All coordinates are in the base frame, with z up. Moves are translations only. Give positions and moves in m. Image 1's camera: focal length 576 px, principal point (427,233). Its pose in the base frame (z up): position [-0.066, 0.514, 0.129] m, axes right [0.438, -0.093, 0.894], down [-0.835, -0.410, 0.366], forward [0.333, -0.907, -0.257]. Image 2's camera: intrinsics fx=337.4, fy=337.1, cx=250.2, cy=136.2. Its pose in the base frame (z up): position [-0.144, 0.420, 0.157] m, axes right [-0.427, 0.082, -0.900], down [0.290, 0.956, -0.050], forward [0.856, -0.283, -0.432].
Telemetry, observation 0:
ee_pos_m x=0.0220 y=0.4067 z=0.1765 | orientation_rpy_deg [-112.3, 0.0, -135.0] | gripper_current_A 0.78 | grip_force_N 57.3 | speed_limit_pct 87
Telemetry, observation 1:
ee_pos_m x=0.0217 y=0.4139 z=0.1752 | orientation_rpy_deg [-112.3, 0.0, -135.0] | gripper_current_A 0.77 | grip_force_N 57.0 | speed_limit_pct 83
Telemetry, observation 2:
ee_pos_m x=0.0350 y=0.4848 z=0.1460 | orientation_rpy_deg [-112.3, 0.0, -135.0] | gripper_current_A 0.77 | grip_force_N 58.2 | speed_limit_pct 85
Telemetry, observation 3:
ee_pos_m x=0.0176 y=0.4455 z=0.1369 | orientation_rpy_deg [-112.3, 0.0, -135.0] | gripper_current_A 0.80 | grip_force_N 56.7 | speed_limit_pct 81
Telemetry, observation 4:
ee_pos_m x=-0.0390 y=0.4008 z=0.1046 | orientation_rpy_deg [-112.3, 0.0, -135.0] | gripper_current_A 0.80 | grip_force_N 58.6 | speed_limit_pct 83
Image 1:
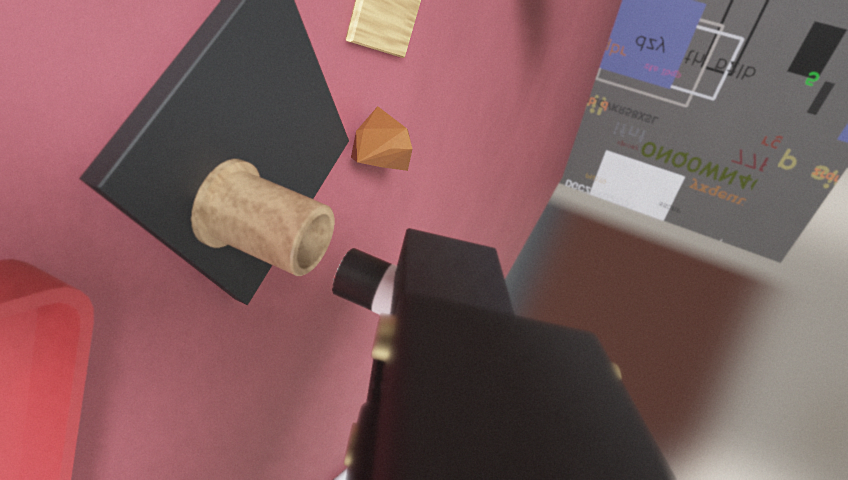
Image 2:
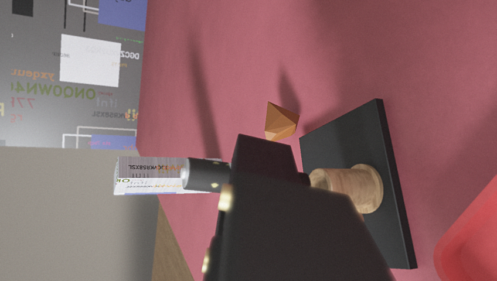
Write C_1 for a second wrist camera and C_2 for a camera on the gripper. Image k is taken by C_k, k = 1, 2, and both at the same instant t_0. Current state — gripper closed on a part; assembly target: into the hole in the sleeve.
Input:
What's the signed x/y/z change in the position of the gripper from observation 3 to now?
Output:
x=-0.0566 y=-0.0447 z=-0.0323
